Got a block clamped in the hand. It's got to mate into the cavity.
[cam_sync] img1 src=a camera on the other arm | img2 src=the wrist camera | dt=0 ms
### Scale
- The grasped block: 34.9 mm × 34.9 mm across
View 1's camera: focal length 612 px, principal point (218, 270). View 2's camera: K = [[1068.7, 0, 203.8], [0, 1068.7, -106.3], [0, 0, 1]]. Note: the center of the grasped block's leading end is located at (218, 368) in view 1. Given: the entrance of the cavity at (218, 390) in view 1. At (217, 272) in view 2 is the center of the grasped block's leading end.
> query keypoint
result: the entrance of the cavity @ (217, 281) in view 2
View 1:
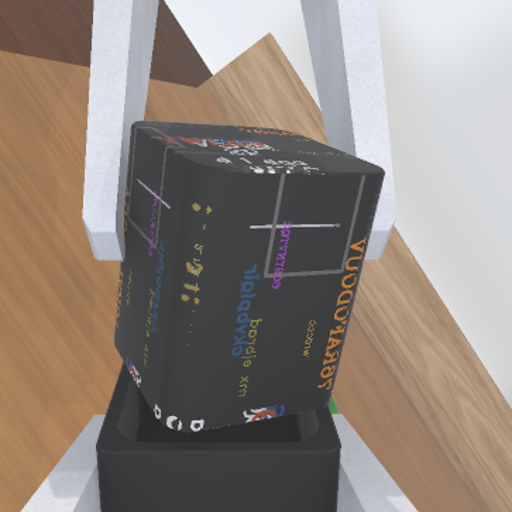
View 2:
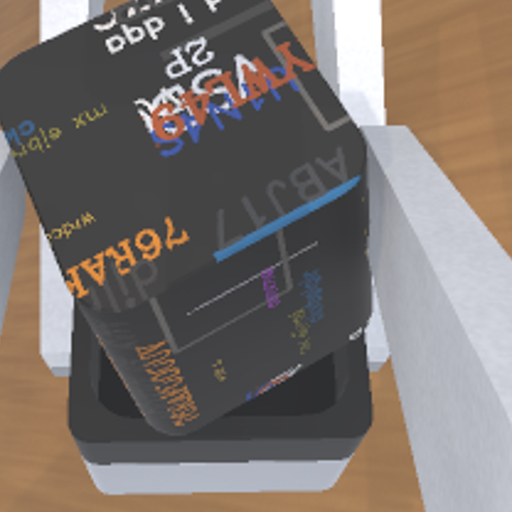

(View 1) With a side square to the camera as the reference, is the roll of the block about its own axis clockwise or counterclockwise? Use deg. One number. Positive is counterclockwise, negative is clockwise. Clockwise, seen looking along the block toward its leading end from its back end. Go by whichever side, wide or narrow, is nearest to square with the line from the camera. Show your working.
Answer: Across its leading end, its midline runs from (133, 379) to (293, 358)
Square to the camera, that would run from (130, 354) to (306, 382)
So it's rolled about 30° counterclockwise
Final answer: 30
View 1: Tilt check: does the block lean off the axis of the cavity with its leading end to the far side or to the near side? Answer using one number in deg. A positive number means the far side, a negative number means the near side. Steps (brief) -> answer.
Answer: Leading end at (218, 368)
30 mm back along its center line: (240, 224)
If it were straight, that would be at (217, 219)
The difference has a component of 3.0 px to the near side
At about 1.27 px/mm, that's 3.0 / 1.27 = 2.4 mm
Its back end leans asin(2.4 / 30) = 5° that way, so its leading end points to the far side
Final answer: 5
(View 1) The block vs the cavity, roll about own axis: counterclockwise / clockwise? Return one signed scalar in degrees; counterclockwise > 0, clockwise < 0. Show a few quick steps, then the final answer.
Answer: Across its leading end, its midline runs from (133, 379) to (293, 358)
Matched to the cavity, that would run from (129, 357) to (305, 378)
So it's rolled about 26° counterclockwise
Final answer: 26
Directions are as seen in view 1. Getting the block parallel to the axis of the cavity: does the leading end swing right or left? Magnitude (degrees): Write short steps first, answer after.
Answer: Leading end at (218, 368)
30 mm back along its center line: (240, 224)
If it were straight, that would be at (217, 219)
The difference has a component of 22.7 px right
At about 5.56 px/mm, that's 22.7 / 5.56 = 4.1 mm
Its back end leans asin(4.1 / 30) = 8° that way, so its leading end points left
Final answer: 8 degrees right
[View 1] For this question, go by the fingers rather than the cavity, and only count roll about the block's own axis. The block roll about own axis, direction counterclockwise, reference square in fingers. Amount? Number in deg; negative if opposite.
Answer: 25
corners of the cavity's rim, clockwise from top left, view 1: (138, 351), (298, 350), (324, 441), (112, 442)
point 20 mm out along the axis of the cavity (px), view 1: (218, 295)
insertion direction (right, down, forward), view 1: [0.00, 0.95, 0.30]
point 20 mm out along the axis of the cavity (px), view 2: (219, 234)
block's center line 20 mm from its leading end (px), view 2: (199, 211)
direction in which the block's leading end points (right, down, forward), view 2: [0.13, 0.66, 0.74]
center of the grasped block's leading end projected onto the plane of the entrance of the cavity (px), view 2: (217, 282)
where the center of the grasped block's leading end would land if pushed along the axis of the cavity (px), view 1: (218, 390)
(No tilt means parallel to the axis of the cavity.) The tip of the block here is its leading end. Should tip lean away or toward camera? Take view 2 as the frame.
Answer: away
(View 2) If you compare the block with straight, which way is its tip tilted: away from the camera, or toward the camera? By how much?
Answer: Toward the camera, 4 degrees
